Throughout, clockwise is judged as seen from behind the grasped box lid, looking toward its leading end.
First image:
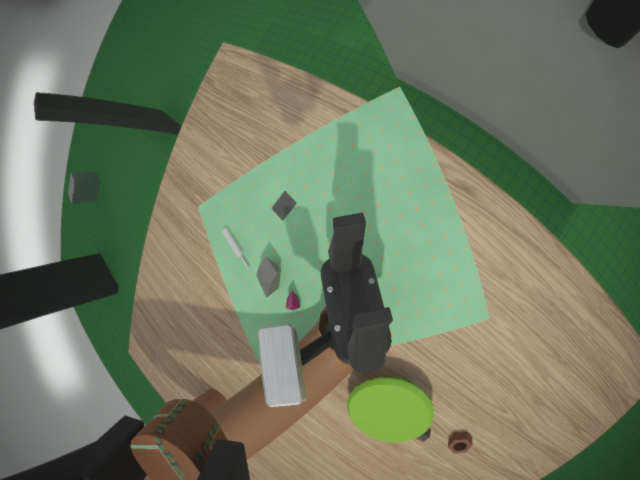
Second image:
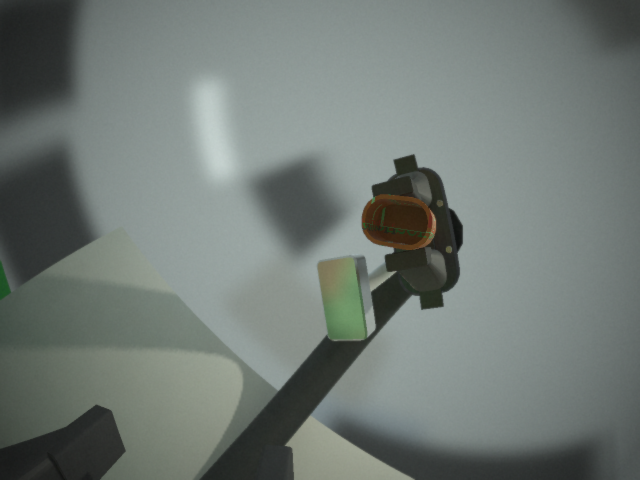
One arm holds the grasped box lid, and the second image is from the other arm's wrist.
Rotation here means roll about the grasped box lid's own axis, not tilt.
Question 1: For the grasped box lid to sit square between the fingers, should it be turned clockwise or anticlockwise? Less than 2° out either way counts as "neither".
clockwise
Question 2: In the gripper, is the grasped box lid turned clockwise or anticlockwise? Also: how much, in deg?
20° anticlockwise
